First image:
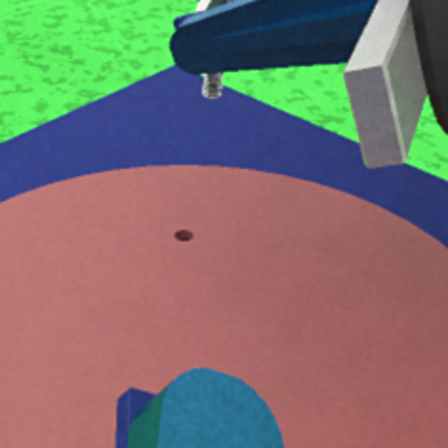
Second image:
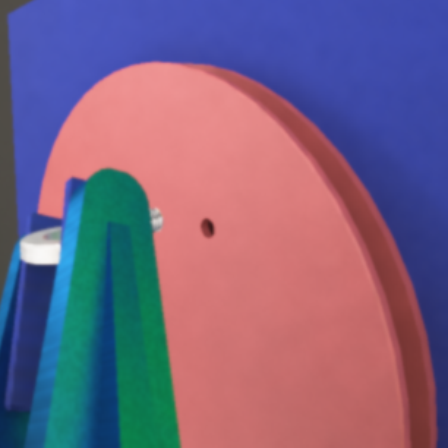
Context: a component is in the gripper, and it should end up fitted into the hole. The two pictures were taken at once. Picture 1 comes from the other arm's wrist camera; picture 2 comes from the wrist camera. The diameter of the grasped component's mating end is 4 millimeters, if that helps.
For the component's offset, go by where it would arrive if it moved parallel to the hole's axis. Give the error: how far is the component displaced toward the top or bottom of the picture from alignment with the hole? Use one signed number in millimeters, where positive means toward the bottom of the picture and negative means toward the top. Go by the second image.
-3.4 mm
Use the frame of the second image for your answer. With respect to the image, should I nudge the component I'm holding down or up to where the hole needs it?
down
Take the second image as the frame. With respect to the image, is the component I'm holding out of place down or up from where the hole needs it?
up
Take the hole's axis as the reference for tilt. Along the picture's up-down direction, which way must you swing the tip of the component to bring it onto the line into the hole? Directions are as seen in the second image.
Downward
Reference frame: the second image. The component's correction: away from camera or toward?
Away from the camera.
